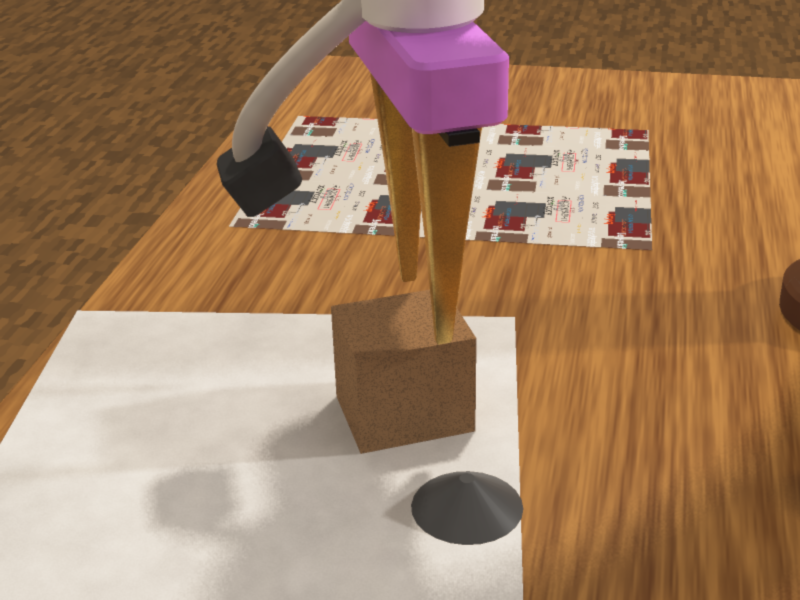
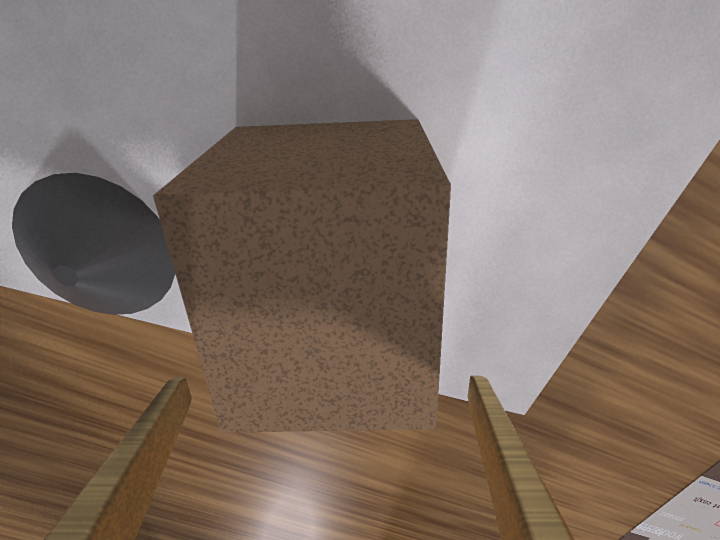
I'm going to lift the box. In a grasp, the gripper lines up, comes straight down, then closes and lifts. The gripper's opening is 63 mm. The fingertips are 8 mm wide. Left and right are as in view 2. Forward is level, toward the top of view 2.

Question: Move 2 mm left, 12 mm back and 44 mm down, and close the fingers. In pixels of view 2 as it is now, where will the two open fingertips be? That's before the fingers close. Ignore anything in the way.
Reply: (235, 317) and (429, 314)

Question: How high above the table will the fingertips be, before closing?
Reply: 19 mm

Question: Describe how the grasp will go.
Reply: It's held firmly, and lifts cleanly.
